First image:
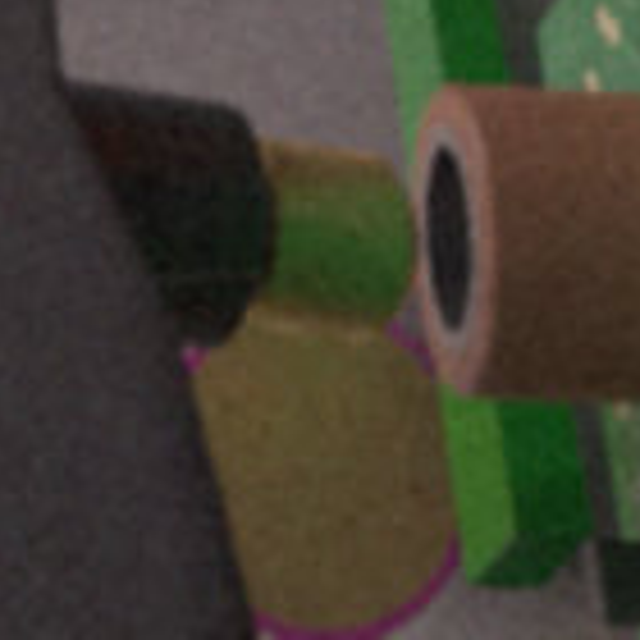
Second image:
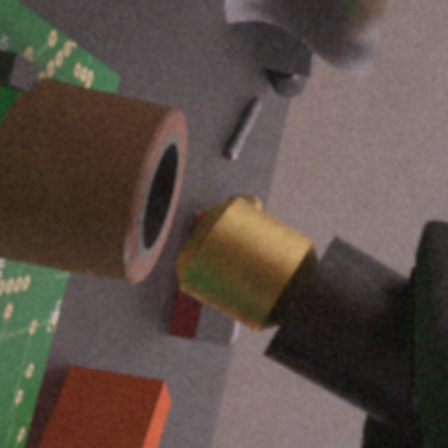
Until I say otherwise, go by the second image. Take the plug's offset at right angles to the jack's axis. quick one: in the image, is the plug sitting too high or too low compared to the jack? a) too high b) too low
b
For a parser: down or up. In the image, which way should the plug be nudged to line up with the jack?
up
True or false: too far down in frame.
True
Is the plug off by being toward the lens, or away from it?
Toward the lens, 2.1 mm.
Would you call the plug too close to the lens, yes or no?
Yes
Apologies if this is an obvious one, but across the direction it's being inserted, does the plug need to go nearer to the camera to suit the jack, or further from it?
further
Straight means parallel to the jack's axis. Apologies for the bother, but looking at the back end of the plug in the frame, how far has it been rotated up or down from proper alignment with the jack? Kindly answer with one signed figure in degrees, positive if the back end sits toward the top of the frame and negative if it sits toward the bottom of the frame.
-19°
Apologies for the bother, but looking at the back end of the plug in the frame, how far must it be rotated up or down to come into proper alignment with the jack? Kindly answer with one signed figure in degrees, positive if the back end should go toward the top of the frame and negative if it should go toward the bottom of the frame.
+19°
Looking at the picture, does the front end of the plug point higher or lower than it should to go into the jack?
higher
